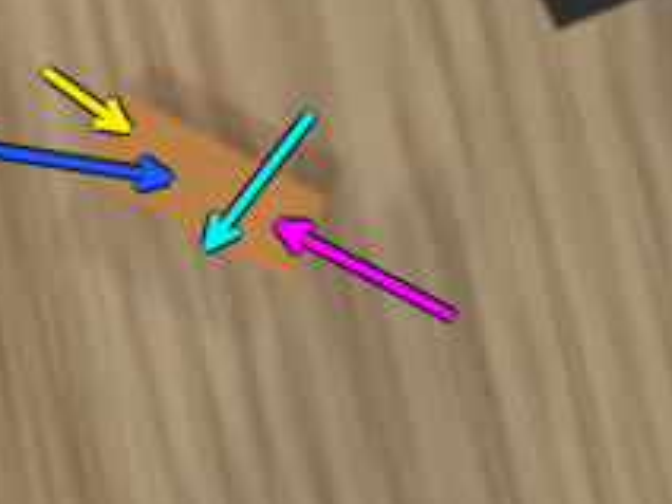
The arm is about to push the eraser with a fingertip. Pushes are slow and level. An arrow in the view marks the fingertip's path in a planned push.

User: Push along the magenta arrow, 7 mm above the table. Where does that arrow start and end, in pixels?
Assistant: From (450, 315) to (280, 225)

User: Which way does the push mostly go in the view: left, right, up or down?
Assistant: left

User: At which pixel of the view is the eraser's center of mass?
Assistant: (204, 186)

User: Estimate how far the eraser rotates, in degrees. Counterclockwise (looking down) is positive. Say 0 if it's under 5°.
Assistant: 0
